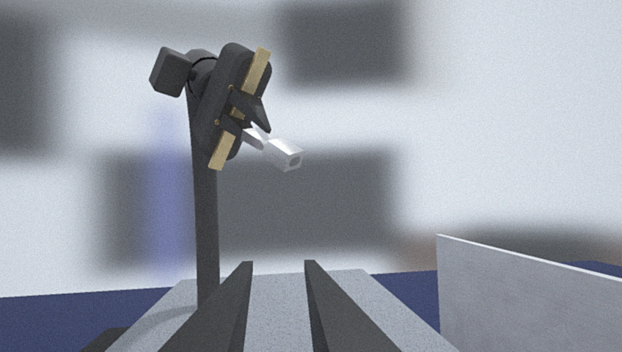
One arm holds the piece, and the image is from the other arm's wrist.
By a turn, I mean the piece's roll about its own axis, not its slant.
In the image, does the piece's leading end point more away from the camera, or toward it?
toward
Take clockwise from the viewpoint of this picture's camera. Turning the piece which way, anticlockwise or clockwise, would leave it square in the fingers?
clockwise
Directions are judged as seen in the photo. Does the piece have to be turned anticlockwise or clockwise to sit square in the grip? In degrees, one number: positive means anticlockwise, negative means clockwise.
-16
